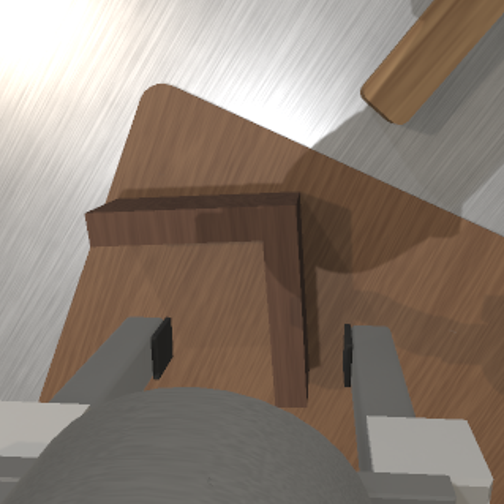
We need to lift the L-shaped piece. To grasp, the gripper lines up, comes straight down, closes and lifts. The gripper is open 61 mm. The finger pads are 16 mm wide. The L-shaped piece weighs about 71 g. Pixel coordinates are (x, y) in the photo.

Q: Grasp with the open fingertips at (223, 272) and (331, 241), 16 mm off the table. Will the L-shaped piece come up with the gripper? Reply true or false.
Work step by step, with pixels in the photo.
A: Way in: clear.
The fingers overlap it by 19 mm from their tips.
Width at the pads: 20 mm
Once gripped, the pads press on it head-on.
Weight: about 71 g
Center of mass: (244, 264), 23 mm horizontally from the middle of where it's gripped
The pads can hold that.
Answer: true
